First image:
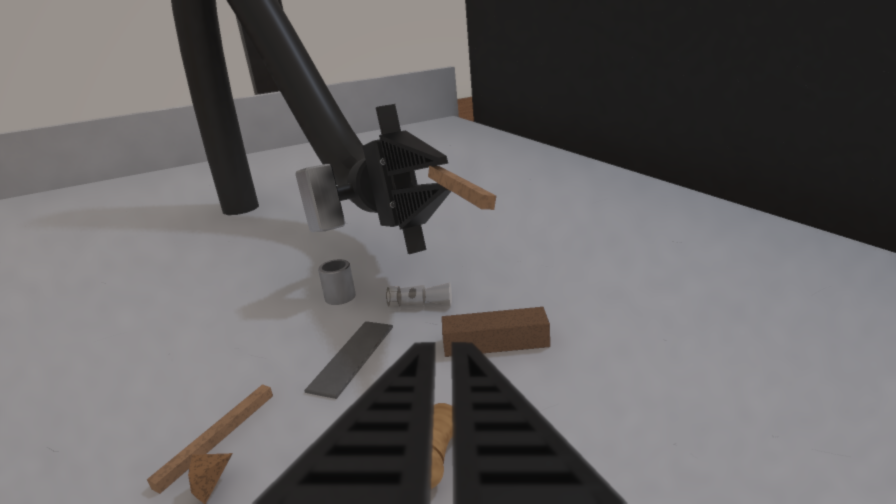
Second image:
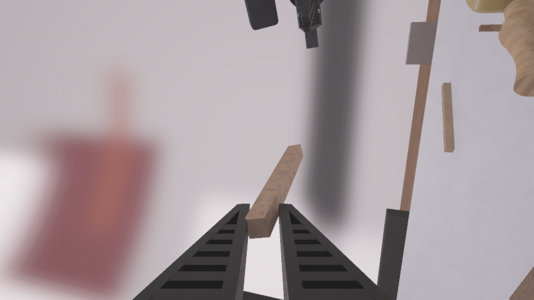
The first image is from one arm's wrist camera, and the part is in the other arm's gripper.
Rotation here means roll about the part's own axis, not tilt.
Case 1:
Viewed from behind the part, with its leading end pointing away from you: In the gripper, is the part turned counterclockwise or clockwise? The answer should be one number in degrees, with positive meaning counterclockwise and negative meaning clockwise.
15
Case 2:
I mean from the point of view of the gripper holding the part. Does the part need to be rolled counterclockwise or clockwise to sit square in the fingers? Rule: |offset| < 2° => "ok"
Clockwise
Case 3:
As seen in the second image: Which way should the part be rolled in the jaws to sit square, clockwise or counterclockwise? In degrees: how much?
15° clockwise
